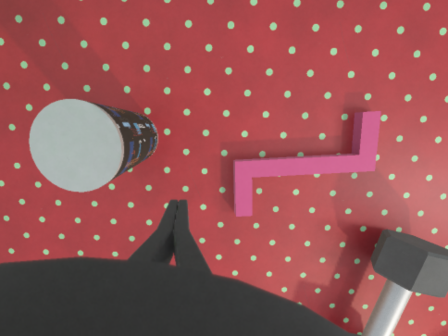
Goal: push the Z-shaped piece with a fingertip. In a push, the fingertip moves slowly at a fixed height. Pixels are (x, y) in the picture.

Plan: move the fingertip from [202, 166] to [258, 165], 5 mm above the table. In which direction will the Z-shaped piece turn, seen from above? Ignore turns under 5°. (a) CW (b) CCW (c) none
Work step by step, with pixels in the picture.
In the picture, it goes mostly right.
The center of mass is at [302, 165].
The push's line passes through the center of mass.
Pushing right, through the center of mass, slides it with almost no turn.
Answer: c
